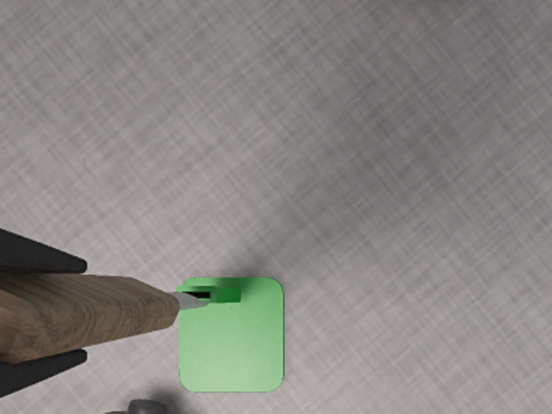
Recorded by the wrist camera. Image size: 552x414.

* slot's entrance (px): (196, 294)
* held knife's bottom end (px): (196, 299)
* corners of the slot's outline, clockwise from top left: (181, 291), (210, 291), (210, 298), (181, 298)
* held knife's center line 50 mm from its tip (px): (155, 302)
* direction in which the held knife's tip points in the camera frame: [-0.02, -0.03, 1.00]
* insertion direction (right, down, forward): [-0.01, -0.01, 1.00]
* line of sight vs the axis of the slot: 15°
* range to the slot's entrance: 23.6 cm
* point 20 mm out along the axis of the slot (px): (181, 294)
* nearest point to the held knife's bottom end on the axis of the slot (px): (193, 294)
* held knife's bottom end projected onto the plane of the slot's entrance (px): (198, 299)
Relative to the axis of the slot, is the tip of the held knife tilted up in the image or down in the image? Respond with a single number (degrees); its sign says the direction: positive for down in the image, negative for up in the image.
-1
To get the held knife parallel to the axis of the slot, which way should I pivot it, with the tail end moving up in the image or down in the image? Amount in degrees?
up, 1°
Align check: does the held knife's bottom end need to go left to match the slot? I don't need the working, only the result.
yes
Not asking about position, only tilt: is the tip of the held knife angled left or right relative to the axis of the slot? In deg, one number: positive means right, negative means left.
0
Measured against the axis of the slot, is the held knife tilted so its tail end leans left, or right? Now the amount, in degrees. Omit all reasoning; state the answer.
0°
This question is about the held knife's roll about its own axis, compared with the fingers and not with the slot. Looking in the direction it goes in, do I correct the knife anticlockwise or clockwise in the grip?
anticlockwise
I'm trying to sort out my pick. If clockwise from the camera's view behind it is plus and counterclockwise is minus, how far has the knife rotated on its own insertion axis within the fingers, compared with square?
24°
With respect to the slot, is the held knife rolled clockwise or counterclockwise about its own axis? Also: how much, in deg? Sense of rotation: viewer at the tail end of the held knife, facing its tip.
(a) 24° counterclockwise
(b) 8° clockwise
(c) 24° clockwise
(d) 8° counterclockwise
c
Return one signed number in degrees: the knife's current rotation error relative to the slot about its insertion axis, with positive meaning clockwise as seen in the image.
24
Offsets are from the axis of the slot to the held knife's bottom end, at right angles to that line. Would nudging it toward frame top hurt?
No
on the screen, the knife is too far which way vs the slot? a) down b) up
a
